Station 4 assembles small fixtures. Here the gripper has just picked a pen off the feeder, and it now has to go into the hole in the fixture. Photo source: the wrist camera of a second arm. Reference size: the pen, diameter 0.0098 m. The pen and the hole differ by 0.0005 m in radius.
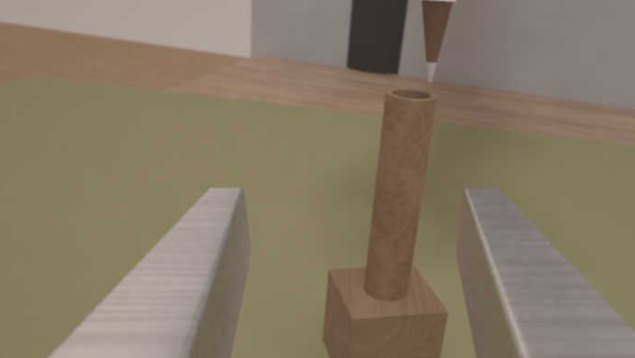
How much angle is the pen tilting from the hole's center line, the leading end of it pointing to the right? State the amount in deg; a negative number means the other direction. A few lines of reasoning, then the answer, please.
Leading end at (429, 81)
10 mm back along its center line: (433, 43)
If it were straight, that would be at (435, 44)
The difference has a component of 1.9 px to the left
At about 3.71 px/mm, that's 1.9 / 3.71 = 0.5 mm
Its top leans asin(0.5 / 10) = 3° that way, so its leading end points to the right
Answer: 3

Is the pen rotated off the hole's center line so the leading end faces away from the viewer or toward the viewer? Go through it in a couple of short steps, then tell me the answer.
Leading end at (429, 81)
10 mm back along its center line: (433, 43)
If it were straight, that would be at (435, 44)
The difference has a component of 0.4 px away from the viewer
At about 0.53 px/mm, that's 0.4 / 0.53 = 0.8 mm
Its top leans asin(0.8 / 10) = 5° that way, so its leading end points toward the viewer
Answer: toward

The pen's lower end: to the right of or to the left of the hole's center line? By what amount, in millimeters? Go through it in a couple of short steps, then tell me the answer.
Leading end at (429, 81), hole at (411, 94)
Gap along the axis ≈ 3.5 mm
Pushed straight in, it lands at (427, 94)
Its miss has a component of 16.4 px to the right
Scale that way ≈ 3.61 px/mm
Offset = 16.4 / 3.61 = 4.5 mm
Answer: 4.5 mm right

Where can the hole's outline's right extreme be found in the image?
(430, 96)

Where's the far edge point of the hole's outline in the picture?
(412, 90)

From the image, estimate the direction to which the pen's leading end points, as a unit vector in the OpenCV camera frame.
[-0.05, 0.93, 0.37]

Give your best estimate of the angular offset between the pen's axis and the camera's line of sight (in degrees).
83

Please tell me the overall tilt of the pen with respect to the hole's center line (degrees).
5
